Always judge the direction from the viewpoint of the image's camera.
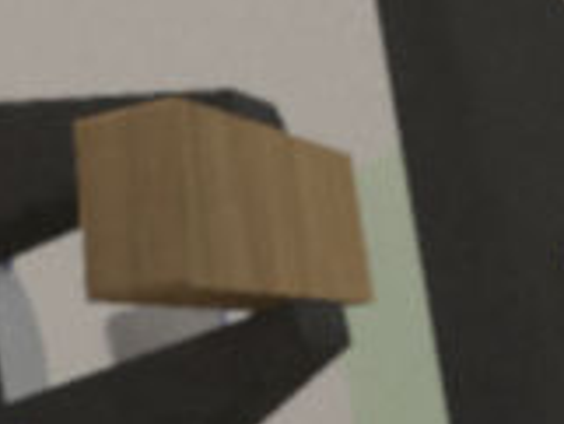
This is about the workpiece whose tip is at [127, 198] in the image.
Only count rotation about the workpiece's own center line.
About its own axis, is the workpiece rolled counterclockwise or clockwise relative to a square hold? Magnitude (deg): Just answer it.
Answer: clockwise, 10.7°
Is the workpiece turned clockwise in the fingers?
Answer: yes
